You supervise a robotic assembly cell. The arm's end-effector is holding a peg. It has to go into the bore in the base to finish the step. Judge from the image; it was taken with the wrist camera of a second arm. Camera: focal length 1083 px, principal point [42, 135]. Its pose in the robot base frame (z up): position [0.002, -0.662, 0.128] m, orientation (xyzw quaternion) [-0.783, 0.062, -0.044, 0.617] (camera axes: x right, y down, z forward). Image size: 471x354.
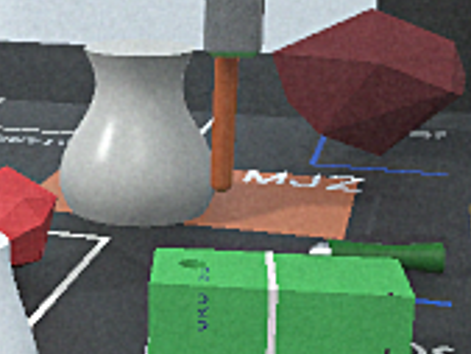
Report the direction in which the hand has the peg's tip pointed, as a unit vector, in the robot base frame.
[0.00, 0.04, -1.00]
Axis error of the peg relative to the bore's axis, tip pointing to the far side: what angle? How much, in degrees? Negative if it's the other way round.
+2
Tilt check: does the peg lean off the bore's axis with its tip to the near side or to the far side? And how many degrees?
Far side, 2 degrees
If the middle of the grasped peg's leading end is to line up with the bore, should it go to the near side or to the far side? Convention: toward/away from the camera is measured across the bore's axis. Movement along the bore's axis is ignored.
Near side
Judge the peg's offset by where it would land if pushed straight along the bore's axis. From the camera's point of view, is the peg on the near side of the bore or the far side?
The far side.
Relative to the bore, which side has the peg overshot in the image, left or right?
Right
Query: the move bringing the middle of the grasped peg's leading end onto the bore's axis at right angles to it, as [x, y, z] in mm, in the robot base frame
[-7.7, -2.3, 0.0]
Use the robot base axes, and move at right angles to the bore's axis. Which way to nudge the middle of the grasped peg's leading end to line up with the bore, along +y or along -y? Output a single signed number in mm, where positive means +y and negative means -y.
-2.3
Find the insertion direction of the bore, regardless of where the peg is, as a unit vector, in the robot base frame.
[0.00, 0.00, -1.00]
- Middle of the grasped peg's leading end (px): [220, 191]
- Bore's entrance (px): [193, 263]
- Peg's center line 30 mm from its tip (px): [226, 81]
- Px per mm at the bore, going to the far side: 1.3
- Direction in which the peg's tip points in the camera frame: [0.00, 0.96, 0.27]
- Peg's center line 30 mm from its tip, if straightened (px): [224, 80]
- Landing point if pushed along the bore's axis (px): [218, 258]
